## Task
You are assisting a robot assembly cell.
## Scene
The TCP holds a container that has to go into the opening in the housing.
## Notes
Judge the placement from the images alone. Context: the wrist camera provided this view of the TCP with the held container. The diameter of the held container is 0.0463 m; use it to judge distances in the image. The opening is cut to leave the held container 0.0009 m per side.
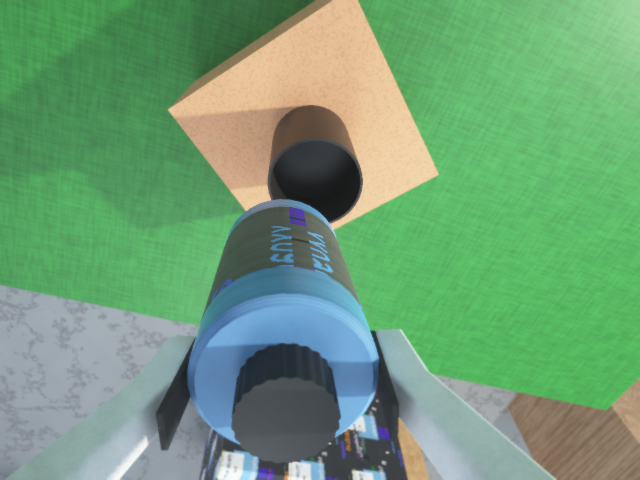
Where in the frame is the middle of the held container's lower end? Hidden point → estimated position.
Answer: (282, 251)
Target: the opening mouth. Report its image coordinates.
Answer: (315, 184)
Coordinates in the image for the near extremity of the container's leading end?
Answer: (279, 202)
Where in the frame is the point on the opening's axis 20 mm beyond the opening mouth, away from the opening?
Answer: (317, 201)
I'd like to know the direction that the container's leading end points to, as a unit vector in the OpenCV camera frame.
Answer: [-0.09, -0.36, 0.93]
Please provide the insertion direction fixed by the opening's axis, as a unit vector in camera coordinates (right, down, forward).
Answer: [-0.05, -0.52, 0.85]
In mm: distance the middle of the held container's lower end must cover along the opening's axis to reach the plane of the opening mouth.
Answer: 59.6 mm
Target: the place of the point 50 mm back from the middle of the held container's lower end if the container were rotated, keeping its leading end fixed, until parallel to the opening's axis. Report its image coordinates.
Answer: (278, 337)
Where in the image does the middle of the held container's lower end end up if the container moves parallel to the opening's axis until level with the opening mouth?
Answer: (284, 191)
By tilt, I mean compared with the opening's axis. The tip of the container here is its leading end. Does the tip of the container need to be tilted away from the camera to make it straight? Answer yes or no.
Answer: no
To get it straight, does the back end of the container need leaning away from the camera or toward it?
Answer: Away from the camera
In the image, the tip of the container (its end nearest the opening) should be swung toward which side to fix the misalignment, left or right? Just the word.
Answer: right
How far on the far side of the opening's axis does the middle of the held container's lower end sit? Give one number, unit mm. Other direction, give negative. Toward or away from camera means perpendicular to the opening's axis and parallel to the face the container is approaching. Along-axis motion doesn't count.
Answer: +3.2
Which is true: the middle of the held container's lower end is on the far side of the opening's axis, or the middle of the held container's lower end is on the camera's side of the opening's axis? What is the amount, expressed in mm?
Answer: Far side, 3.2 mm
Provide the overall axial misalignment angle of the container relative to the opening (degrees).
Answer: 11°
